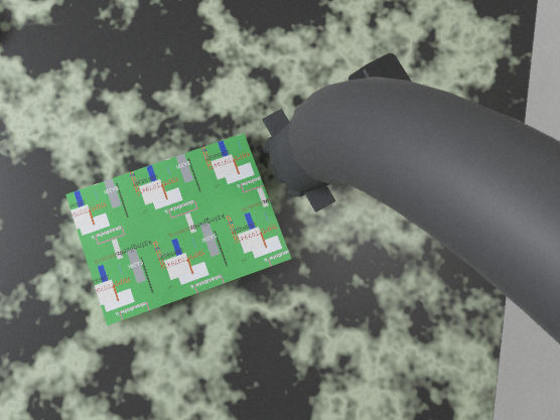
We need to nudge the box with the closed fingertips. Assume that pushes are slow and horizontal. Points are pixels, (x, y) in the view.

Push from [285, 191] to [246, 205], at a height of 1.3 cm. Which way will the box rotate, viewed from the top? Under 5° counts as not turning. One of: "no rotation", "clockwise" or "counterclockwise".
no rotation
